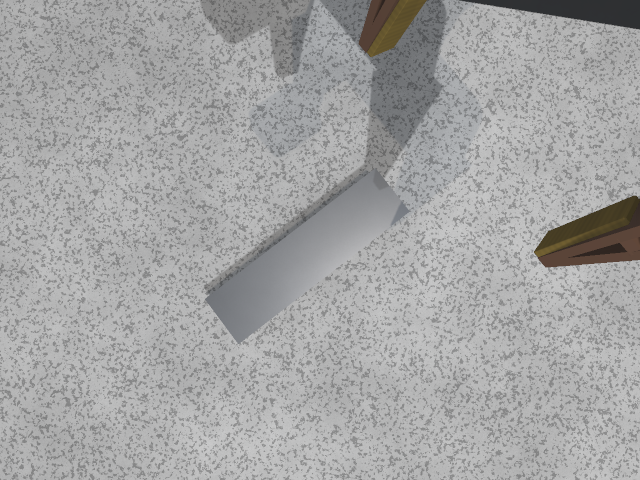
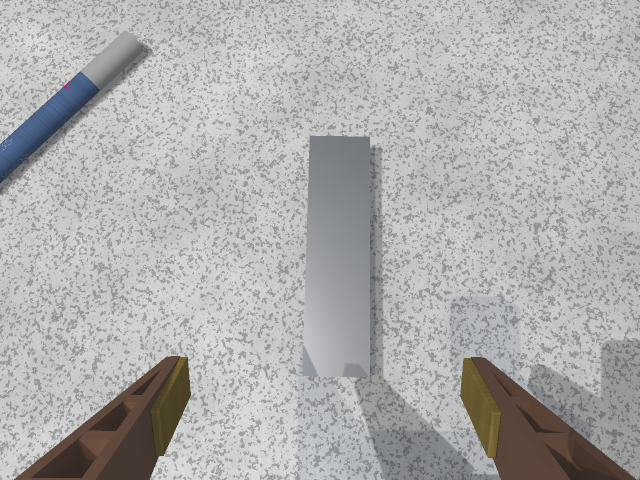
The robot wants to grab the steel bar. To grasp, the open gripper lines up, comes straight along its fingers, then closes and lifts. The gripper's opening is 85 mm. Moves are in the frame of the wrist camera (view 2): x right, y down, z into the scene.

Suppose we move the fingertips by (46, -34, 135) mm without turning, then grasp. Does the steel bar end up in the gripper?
No.

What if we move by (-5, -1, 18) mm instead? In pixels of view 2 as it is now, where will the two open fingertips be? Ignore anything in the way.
(188, 358) and (430, 359)

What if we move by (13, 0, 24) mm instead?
(241, 357) and (477, 358)
